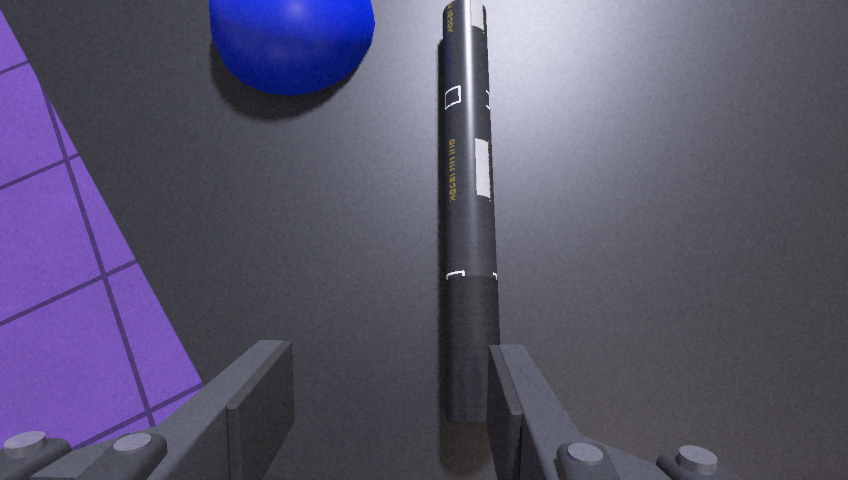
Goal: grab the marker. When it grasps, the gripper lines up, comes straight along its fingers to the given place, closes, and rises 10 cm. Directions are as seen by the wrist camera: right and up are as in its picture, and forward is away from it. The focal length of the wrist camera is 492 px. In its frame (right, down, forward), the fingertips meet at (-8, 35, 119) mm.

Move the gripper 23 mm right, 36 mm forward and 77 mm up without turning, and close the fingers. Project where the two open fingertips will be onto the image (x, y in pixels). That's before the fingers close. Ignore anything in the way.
(397, 106) and (546, 108)

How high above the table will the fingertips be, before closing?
20 mm

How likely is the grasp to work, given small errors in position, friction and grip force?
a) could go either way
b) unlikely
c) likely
b
